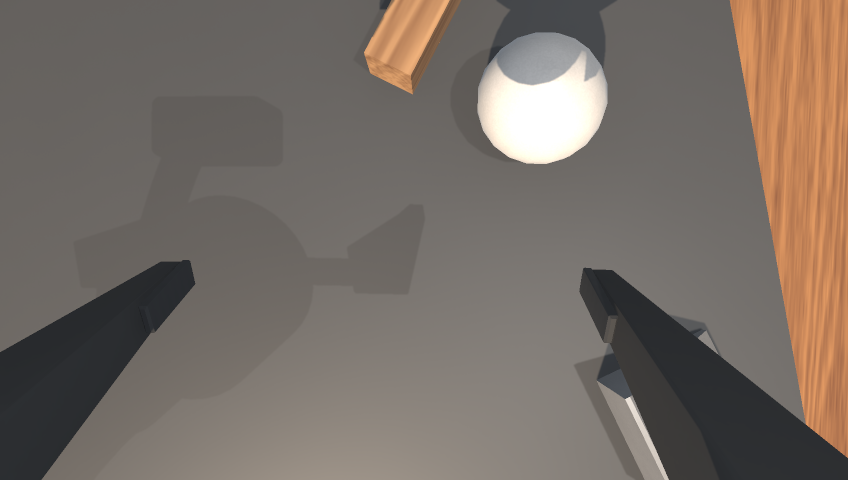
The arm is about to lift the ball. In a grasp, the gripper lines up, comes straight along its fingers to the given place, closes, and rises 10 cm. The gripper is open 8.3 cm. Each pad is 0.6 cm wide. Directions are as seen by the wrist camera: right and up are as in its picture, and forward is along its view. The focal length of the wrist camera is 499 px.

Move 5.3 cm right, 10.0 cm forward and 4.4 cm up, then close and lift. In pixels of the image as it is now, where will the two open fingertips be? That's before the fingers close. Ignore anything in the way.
[433, 150] and [634, 153]

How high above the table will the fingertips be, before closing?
2.0 cm

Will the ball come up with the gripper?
No
